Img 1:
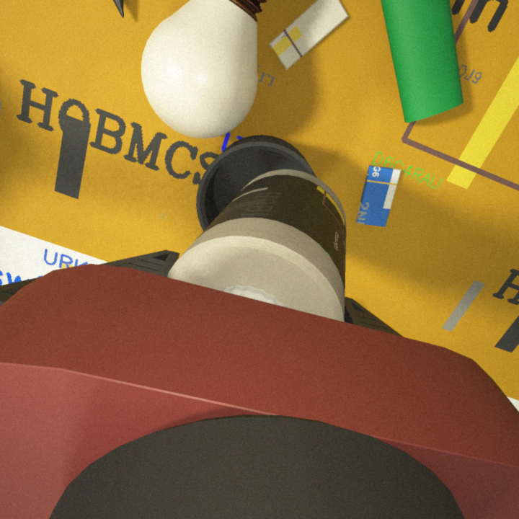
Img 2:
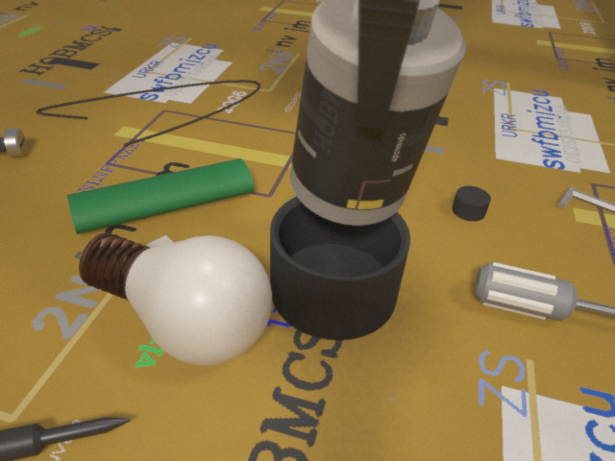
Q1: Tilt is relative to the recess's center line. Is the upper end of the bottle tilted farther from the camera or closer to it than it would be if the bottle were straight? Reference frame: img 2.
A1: closer

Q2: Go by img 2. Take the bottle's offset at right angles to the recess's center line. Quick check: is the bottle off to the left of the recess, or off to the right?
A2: It's off to the right.

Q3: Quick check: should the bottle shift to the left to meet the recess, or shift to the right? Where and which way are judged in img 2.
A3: It should shift to the left.

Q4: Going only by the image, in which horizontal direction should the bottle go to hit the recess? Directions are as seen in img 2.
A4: Leftward

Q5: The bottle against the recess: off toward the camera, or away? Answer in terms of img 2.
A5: away

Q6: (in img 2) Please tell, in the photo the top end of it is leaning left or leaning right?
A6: right
